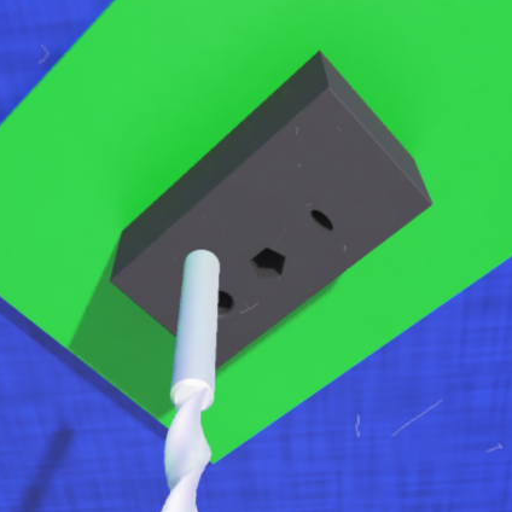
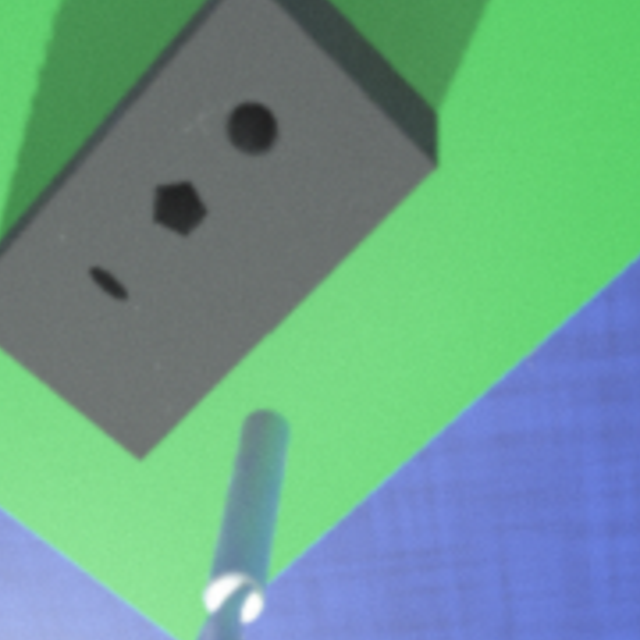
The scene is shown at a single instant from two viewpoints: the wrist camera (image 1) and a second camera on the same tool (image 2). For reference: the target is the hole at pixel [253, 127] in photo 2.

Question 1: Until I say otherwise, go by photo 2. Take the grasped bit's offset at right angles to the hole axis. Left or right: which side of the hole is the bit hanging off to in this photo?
right
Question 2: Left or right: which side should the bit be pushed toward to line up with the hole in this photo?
left
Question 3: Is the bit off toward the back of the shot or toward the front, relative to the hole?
Toward the back
